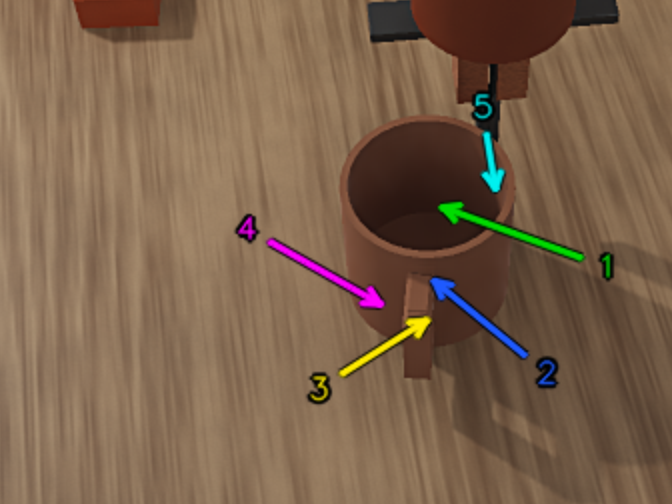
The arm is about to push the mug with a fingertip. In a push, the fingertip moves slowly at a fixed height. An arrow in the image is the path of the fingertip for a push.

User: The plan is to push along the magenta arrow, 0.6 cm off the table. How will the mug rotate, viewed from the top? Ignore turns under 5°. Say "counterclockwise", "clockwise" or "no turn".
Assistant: counterclockwise
